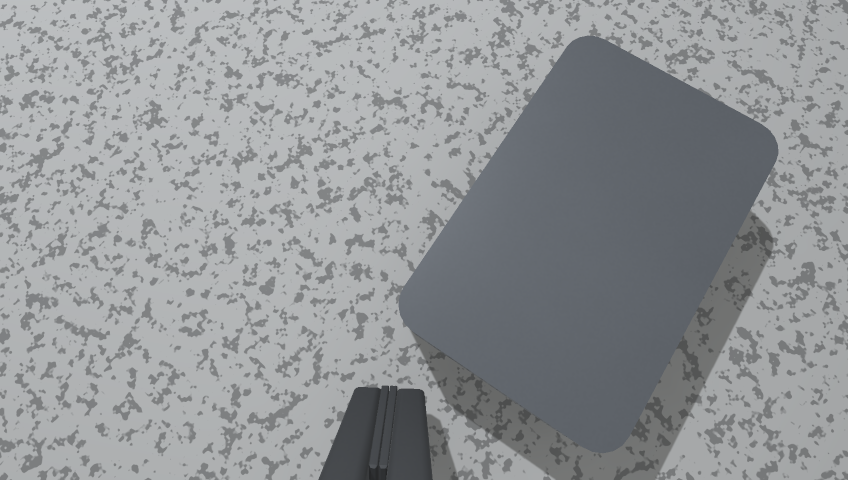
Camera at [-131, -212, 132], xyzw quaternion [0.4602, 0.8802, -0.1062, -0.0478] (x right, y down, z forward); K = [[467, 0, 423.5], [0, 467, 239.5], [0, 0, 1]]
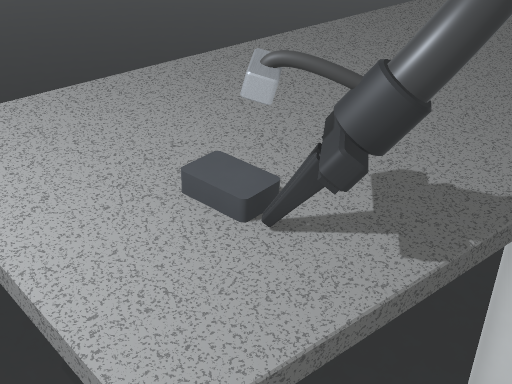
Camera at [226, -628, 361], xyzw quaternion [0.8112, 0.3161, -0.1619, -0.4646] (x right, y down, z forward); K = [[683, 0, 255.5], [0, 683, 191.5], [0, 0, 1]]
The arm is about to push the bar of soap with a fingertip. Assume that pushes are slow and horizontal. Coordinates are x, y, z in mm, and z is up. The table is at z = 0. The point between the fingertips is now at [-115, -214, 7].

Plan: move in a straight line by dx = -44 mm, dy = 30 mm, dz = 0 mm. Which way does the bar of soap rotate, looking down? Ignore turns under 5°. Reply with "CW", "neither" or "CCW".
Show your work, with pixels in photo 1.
The push goes from [389, 401] to [580, 324].
In photo 1, it goes mostly right.
The center of mass is at [577, 235]. Projected to the push's height, it's at [571, 240].
The push's line passes below the center of mass.
Pushing right, below the center of mass, turns it counterclockwise.
Answer: CCW

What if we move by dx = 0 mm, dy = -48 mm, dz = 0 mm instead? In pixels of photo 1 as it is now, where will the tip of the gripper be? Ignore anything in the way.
[246, 294]
